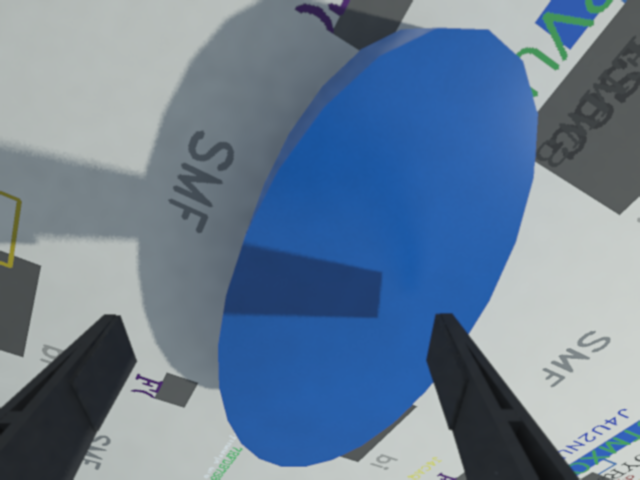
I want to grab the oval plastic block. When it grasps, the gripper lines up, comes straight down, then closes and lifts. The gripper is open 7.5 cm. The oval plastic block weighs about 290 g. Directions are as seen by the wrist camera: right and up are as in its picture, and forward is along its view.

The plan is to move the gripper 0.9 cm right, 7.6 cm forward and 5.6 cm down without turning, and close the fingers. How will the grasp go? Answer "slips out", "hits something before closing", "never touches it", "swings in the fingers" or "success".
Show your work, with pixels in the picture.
Open fingertips: (236, 415) and (399, 414)
Their height above the table: 1.2 cm
Way in: clear.
The fingers overlap it by 2.4 cm from their tips.
They meet a corner or a slope.
That's too steep for friction to hold.
Answer: slips out
